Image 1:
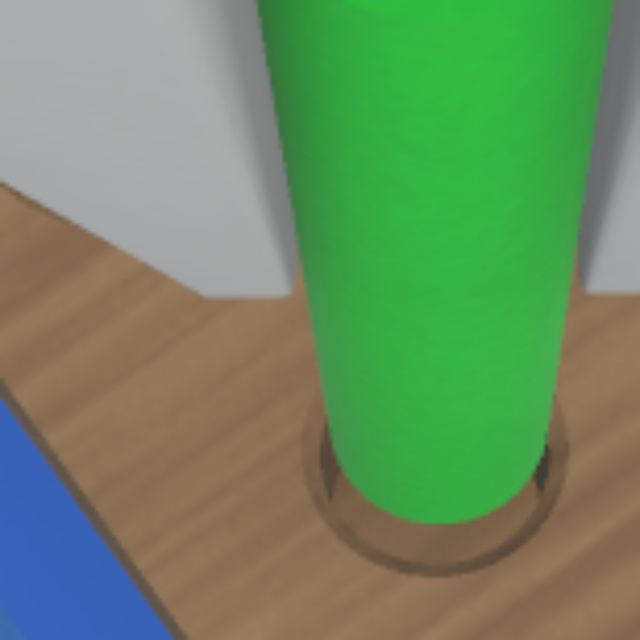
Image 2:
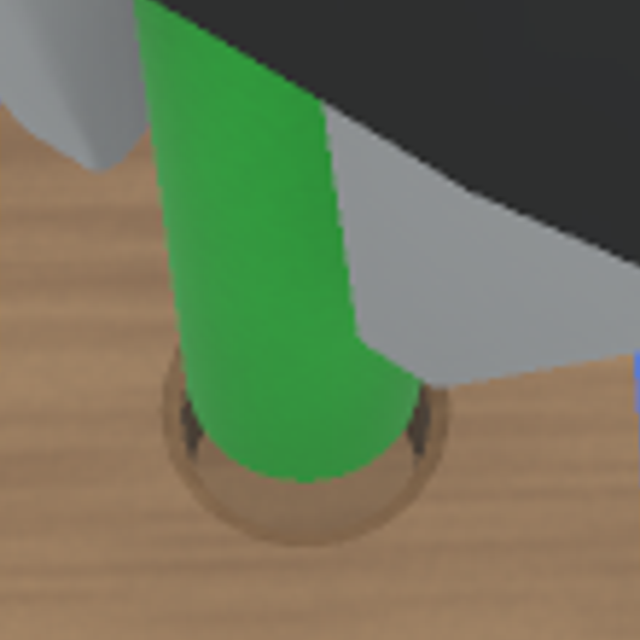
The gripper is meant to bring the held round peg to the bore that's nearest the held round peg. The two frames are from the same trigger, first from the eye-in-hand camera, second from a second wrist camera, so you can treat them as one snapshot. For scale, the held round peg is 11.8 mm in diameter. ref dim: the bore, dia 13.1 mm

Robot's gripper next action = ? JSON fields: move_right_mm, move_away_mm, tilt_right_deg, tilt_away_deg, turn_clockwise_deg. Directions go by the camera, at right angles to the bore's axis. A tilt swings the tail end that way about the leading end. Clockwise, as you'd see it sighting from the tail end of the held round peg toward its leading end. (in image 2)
{"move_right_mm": 0.1, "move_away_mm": -0.2, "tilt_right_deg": 0, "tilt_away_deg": 0, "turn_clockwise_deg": 0}
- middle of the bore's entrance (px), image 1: (434, 447)
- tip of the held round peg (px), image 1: (438, 418)
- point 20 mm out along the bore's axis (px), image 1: (433, 314)
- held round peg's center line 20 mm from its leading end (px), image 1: (437, 271)
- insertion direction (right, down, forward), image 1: [0.03, 0.27, 0.96]
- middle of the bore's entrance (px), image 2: (305, 407)
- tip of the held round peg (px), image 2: (303, 368)
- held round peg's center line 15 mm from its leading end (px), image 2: (304, 251)
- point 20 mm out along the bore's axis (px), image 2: (307, 258)
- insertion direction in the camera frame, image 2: [0.03, 0.27, 0.96]
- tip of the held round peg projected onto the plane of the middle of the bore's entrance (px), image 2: (303, 403)
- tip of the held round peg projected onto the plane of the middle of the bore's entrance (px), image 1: (438, 449)
